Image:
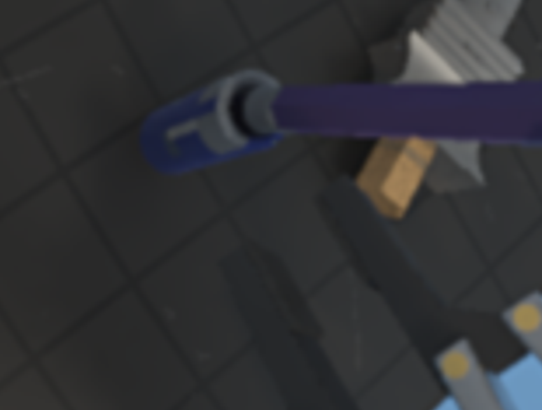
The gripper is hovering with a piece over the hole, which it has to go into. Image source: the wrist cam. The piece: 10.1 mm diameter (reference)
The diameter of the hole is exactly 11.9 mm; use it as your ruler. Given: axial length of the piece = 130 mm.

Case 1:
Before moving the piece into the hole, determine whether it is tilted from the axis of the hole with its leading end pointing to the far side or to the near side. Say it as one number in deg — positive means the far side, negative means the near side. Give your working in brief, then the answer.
Leading end at [263, 109]
50 mm back along its center line: [389, 111]
If it were straight, that would be at [390, 64]
The difference has a component of 13.4 px to the near side
At about 4.63 px/mm, that's 13.4 / 4.63 = 2.9 mm
Its rear end leans asin(2.9 / 50) = 3° that way, so its leading end points to the far side
Final answer: +3
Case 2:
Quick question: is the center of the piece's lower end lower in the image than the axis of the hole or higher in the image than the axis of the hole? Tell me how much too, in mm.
0.6 mm lower
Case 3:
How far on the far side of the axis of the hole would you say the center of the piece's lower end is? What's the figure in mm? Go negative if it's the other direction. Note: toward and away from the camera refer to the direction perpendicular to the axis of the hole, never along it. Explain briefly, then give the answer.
Leading end at [263, 109], hole at [254, 109]
Gap along the axis ≈ 0.8 mm
Pushed straight in, it lands at [261, 109]
Its miss has a component of 6.6 px to the far side
Scale that way ≈ 4.01 px/mm
Offset = 6.6 / 4.01 = 1.6 mm
Final answer: +1.6
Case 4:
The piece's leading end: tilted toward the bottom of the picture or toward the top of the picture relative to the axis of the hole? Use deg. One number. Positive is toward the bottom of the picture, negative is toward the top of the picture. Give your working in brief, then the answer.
Leading end at [263, 109]
50 mm back along its center line: [389, 111]
If it were straight, that would be at [390, 64]
The difference has a component of 43.2 px toward the bottom of the picture
At about 5.72 px/mm, that's 43.2 / 5.72 = 7.6 mm
Its rear end leans asin(7.6 / 50) = 9° that way, so its leading end points toward the top of the picture
Final answer: -9
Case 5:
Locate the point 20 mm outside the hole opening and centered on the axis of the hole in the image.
[297, 94]
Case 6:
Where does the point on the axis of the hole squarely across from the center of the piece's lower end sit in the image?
[256, 109]
